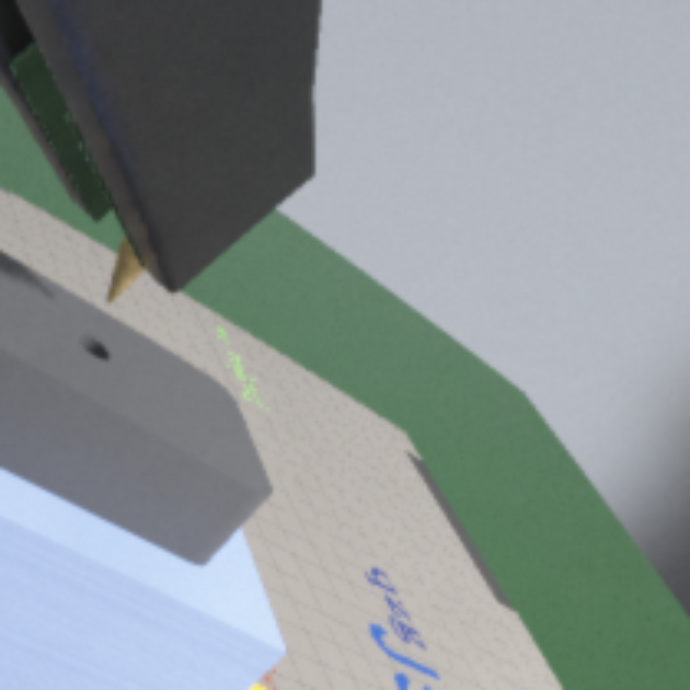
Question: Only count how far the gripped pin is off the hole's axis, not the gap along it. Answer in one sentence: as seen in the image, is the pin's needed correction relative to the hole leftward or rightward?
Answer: Its needed correction is rightward.

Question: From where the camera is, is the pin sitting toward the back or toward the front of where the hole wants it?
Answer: back

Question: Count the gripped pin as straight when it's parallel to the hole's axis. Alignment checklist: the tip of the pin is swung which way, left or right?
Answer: right
